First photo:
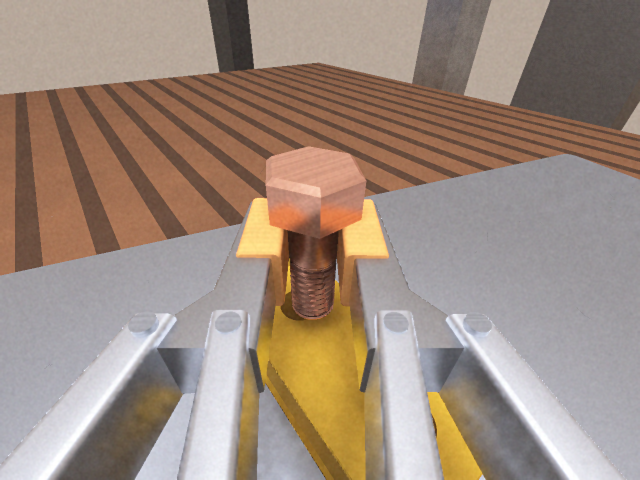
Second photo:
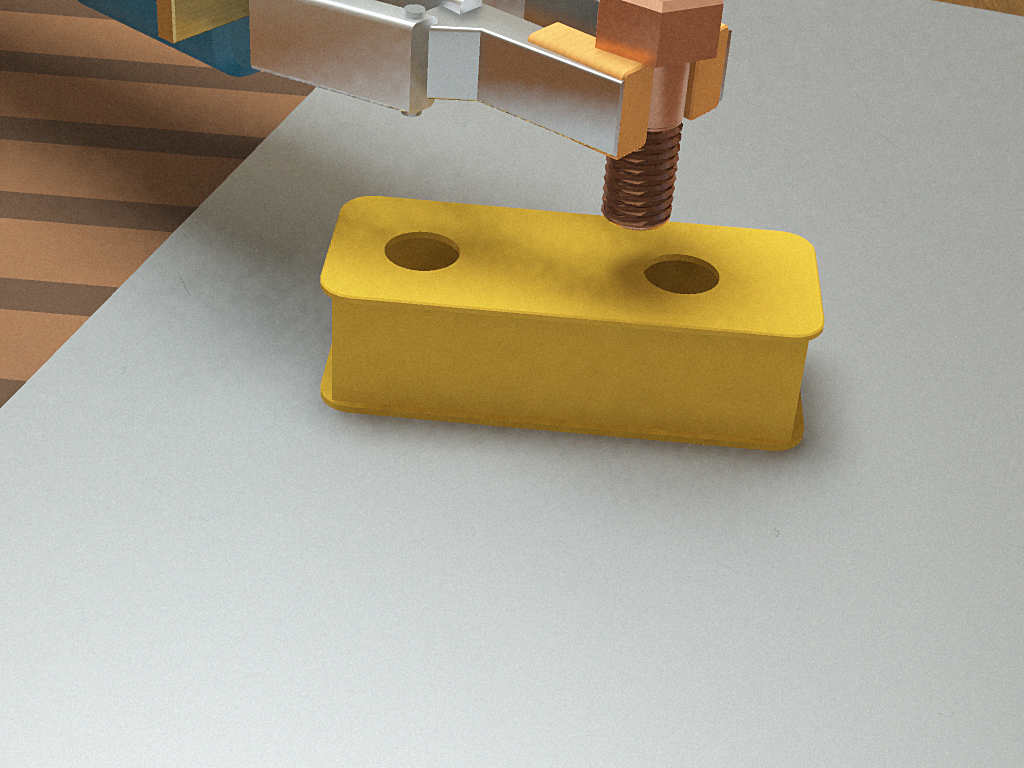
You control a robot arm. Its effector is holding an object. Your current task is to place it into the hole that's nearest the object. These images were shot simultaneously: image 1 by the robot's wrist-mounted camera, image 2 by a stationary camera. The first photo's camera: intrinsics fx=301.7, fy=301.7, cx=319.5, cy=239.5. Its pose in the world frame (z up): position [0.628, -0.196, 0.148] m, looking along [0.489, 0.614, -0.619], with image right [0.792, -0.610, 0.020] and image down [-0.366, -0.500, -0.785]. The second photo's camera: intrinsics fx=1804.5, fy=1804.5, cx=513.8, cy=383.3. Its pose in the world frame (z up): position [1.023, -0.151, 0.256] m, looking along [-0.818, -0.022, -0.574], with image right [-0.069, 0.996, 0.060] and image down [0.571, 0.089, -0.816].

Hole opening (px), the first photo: (300, 304)
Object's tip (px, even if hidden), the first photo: (312, 303)
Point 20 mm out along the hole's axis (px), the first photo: (299, 270)
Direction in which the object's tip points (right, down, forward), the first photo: [-0.02, 0.78, 0.62]
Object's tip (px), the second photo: (635, 213)
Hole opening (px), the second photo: (681, 273)
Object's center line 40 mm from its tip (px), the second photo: (654, 47)
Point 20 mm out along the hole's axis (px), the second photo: (692, 195)
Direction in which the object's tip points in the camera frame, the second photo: [-0.06, 0.82, 0.57]
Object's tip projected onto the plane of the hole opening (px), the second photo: (630, 264)
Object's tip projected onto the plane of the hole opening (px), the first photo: (312, 324)
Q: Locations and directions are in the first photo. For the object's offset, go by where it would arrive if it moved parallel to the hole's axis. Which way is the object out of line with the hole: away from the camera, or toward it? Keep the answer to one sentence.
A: It is out of line toward the camera.
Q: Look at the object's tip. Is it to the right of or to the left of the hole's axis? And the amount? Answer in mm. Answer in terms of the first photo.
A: Right, 4.9 mm
